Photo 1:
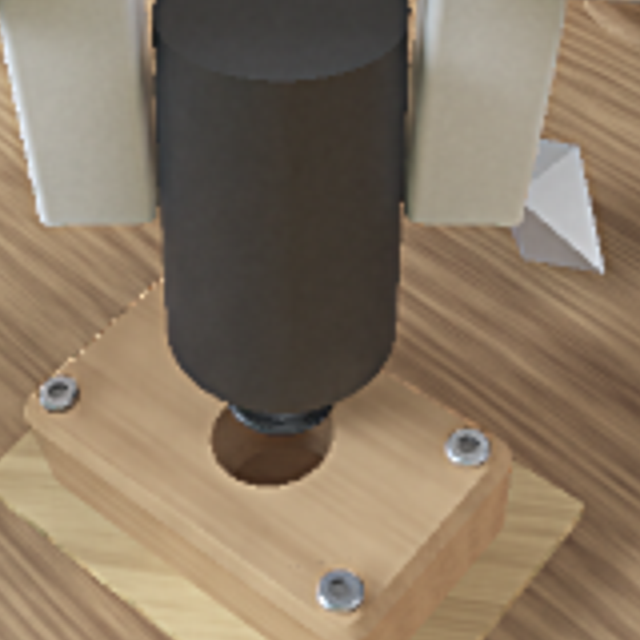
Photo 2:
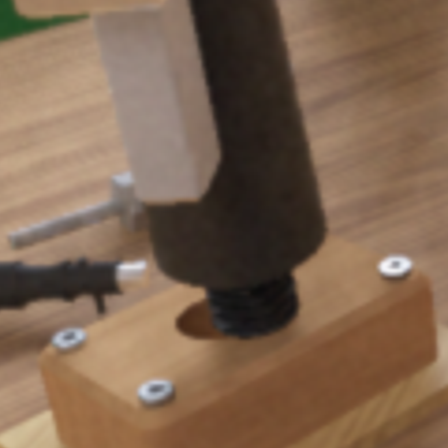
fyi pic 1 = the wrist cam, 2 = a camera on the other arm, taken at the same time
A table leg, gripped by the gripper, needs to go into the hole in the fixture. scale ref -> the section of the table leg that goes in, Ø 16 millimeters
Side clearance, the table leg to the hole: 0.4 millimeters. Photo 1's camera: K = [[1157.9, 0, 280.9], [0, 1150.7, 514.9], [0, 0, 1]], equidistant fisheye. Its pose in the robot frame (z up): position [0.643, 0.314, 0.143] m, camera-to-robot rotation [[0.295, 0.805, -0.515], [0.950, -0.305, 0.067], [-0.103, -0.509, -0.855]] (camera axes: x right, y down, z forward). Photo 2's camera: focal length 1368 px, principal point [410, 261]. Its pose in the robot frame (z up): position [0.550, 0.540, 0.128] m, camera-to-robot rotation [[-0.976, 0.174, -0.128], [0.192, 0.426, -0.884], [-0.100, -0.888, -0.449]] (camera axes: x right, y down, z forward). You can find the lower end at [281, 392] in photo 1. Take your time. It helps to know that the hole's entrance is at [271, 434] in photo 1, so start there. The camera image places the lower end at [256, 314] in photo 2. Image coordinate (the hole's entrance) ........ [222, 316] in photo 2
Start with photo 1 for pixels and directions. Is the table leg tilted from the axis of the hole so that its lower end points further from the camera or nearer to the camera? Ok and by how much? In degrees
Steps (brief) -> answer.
If it were straight, the table leg would be seen about 37° from end-on
It's seen about 37° from end-on
Its upper end leans 37 - 37 = 0°
=> 0°
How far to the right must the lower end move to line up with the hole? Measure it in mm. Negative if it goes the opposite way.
-2.3
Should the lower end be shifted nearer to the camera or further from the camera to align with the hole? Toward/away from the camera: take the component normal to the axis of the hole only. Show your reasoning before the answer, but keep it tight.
Photo 1: lower end at [281, 392], hole at [271, 434]
Photo 2: lower end at [256, 314], hole at [222, 316]
Let g be the gap along the axis, d the offset away from photo 1's camera, and s the offset to the right in photo 1
s ≈ 2.3 mm
In photo 1 it looks 5.5 mm out along the axis: 0.58 g + 0.82 d - 0.01 s = 5.5
In photo 2 it looks -0.8 mm out along the axis: 0.88 g - 0.08 d - 0.46 s = -0.8
Solving: g = 0.9 mm, d = 6.1 mm
=> Nearer
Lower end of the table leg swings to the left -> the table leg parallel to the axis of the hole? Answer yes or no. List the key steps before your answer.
Lower end at [281, 392]
50 mm back along its center line: [281, 109]
If it were straight, that would be at [232, 111]
The difference has a component of 48.7 px to the right
At about 9.57 px/mm, that's 48.7 / 9.57 = 5.1 mm
Its upper end leans asin(5.1 / 50) = 6° that way, so its lower end points to the left
=> No
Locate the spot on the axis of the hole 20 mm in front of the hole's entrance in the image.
[253, 342]
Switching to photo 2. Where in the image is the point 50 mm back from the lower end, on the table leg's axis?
[200, 48]
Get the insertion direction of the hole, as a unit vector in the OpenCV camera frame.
[0.10, 0.89, 0.45]
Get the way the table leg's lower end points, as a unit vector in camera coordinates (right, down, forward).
[0.11, 0.84, 0.54]
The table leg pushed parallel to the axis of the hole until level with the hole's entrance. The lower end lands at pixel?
[257, 318]
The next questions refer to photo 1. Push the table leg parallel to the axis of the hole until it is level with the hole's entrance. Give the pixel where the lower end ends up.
[282, 396]
